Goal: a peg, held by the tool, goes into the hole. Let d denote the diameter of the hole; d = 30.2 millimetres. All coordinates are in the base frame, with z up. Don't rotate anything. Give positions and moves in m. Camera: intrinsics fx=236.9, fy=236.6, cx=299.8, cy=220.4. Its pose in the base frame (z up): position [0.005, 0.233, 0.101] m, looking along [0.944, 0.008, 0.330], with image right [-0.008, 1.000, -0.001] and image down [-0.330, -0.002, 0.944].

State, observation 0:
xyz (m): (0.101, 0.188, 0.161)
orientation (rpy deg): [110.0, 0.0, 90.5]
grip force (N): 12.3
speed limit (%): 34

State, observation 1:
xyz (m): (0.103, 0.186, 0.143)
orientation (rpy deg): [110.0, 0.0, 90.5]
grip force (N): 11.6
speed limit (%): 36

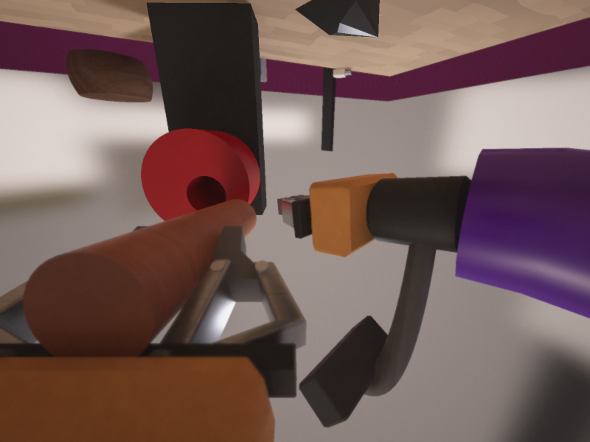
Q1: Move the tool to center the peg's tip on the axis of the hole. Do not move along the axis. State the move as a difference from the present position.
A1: (0.000, -0.025, -0.015)
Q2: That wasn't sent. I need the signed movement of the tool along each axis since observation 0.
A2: (0.002, -0.002, -0.018)
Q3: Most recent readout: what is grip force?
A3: 11.6 N
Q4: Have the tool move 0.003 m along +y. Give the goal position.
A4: (0.103, 0.189, 0.143)
